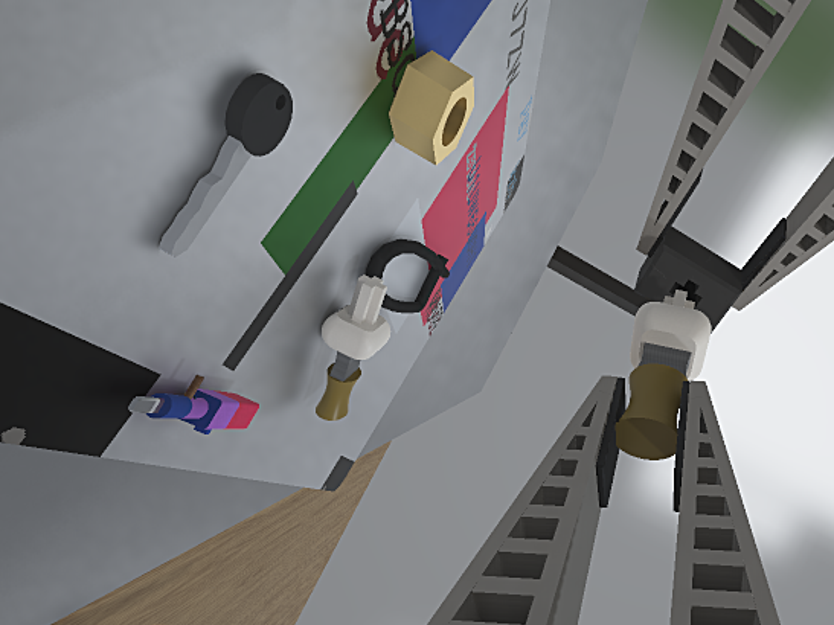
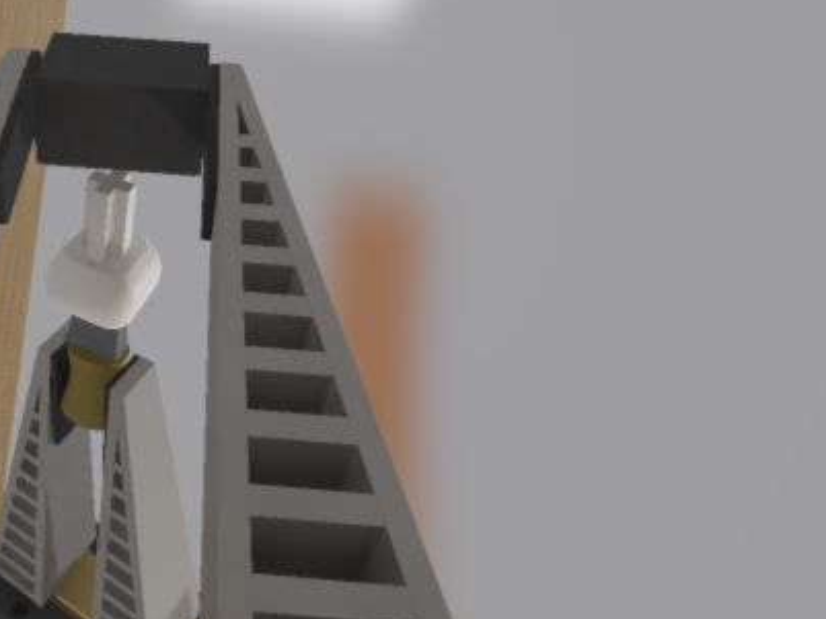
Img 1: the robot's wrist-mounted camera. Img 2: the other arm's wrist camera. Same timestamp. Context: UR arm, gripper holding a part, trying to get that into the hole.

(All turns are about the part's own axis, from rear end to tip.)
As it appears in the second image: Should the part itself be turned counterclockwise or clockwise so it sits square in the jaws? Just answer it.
Clockwise
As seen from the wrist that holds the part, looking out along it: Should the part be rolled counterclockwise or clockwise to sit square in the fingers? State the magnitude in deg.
Counterclockwise, 8 degrees
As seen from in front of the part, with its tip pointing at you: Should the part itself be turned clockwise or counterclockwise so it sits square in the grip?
Clockwise
